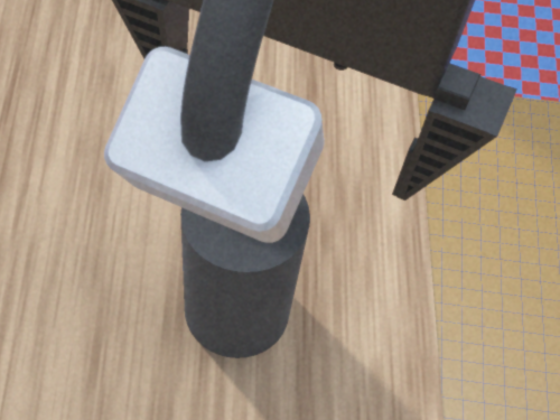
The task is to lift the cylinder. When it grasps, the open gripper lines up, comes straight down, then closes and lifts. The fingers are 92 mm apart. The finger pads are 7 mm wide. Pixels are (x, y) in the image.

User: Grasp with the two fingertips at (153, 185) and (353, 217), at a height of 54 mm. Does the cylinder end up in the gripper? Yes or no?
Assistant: No
